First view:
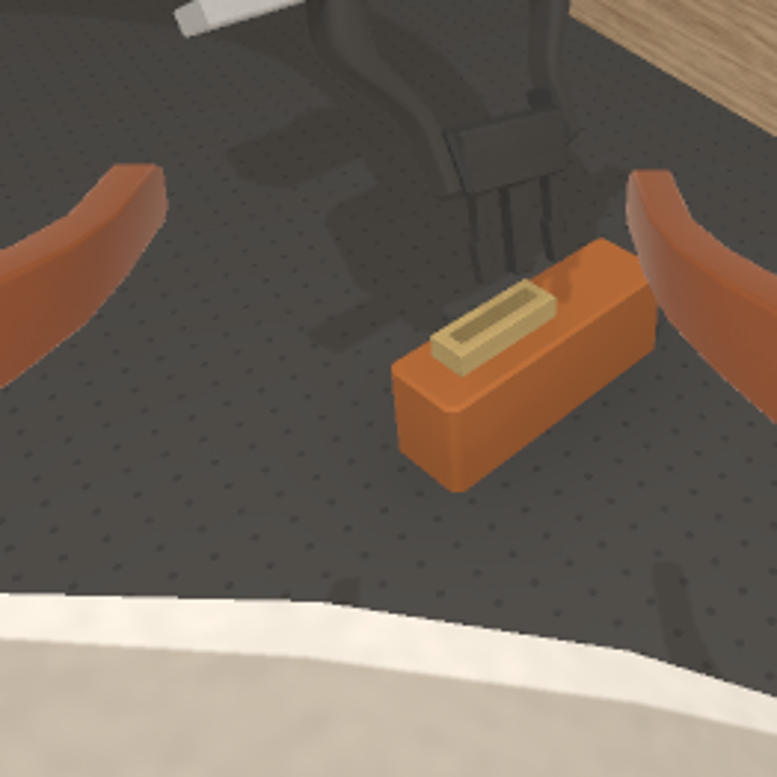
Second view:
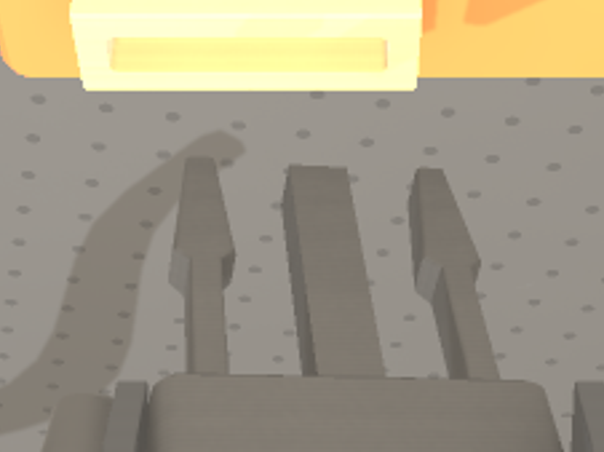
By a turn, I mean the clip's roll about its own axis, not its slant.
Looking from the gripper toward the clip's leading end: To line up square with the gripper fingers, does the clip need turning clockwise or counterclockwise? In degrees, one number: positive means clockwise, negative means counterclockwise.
-10
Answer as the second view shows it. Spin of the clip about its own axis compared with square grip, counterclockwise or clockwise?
clockwise
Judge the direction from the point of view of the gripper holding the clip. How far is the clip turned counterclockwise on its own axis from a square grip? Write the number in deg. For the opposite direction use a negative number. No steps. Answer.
-10
